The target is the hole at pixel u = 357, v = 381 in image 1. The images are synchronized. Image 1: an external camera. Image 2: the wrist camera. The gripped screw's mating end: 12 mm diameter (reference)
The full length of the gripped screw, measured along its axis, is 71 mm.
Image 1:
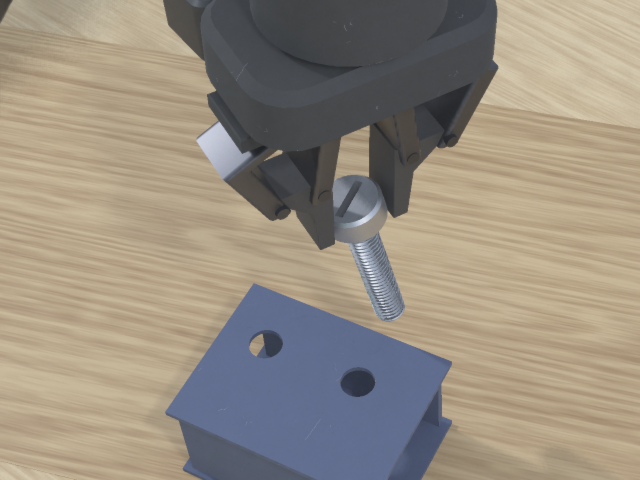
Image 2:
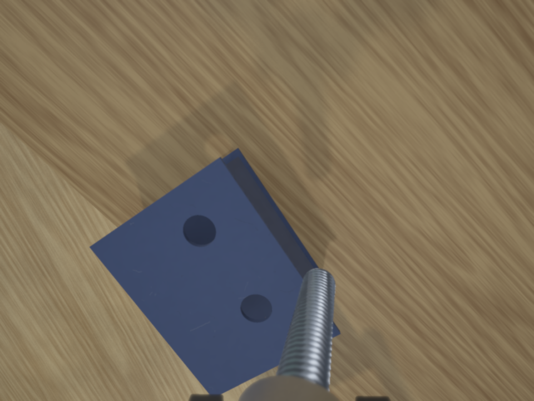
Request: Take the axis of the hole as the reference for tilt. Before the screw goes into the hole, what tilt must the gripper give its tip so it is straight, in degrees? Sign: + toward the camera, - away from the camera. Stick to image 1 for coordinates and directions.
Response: +2°
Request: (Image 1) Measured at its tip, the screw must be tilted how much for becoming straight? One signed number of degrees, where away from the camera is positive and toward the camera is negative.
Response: -2°
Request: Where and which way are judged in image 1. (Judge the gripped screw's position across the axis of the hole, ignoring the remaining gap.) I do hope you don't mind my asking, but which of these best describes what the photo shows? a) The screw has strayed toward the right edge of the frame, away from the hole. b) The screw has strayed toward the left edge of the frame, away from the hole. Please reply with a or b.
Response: a
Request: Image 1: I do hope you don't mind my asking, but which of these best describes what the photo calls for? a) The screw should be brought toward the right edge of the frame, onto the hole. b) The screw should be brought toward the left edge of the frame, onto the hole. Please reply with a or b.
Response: b
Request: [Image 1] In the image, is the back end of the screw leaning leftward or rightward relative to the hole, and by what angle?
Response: Leftward, 10°
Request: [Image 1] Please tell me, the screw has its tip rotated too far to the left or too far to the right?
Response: Too far to the right.
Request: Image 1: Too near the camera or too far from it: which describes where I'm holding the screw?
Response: Too far from it.
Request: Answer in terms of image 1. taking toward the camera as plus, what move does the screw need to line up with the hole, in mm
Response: +26.2 mm
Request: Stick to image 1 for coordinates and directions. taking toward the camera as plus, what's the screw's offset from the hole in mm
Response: -26.2 mm
